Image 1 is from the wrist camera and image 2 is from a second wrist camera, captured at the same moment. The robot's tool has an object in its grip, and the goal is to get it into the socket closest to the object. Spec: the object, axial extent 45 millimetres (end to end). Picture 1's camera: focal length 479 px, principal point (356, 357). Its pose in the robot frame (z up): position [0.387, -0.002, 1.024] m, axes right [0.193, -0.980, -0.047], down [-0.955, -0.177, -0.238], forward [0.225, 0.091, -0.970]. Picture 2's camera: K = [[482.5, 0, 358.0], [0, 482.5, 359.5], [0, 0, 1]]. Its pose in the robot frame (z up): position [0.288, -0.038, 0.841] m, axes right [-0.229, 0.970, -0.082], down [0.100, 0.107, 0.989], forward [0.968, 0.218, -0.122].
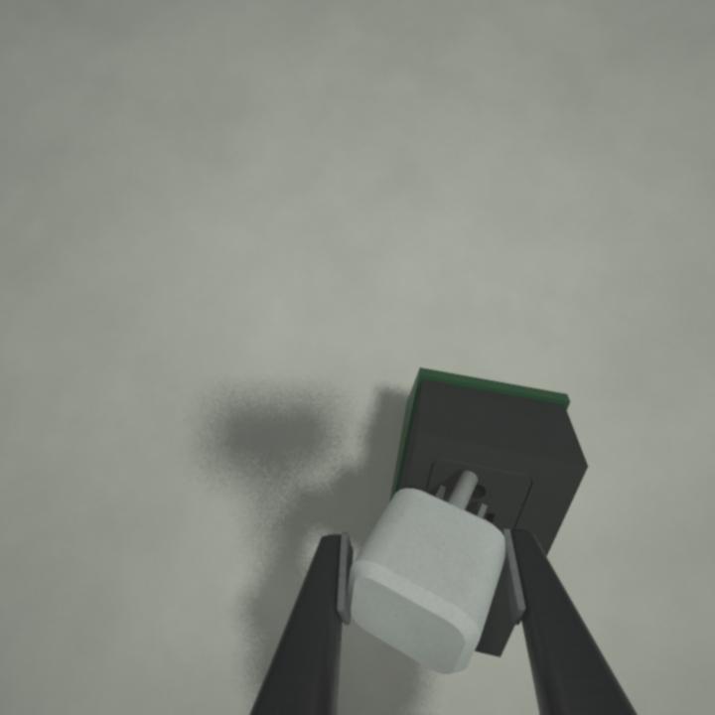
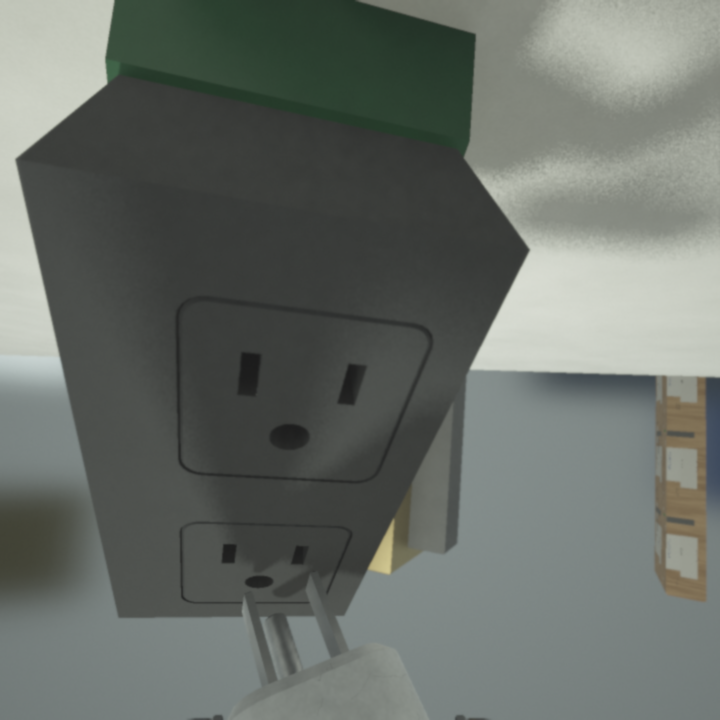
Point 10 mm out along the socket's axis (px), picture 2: (259, 624)
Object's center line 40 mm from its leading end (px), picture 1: (412, 607)
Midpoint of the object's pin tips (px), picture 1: (465, 490)
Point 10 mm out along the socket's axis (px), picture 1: (473, 531)
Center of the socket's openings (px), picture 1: (471, 505)
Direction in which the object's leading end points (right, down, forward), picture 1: [0.48, -0.47, 0.74]
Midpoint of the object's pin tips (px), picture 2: (276, 603)
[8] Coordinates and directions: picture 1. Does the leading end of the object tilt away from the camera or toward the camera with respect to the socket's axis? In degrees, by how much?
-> Toward, 1°
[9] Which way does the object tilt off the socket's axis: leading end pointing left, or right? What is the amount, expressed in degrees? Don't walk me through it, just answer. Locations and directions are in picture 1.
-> Right, 19°
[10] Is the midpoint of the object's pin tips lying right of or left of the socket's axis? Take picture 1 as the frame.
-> Left
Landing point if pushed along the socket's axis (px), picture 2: (277, 587)
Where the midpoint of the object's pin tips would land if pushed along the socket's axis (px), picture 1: (465, 482)
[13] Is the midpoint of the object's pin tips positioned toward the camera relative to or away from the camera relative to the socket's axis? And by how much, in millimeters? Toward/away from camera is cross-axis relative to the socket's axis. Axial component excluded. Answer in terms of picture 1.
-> Toward, 9.0 mm
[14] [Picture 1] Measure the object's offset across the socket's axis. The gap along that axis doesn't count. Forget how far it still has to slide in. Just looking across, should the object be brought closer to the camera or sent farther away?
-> farther away
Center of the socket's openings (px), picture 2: (262, 568)
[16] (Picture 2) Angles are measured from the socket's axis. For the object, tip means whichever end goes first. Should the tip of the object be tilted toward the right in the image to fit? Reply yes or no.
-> yes
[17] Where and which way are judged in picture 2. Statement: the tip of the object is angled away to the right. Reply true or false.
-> false
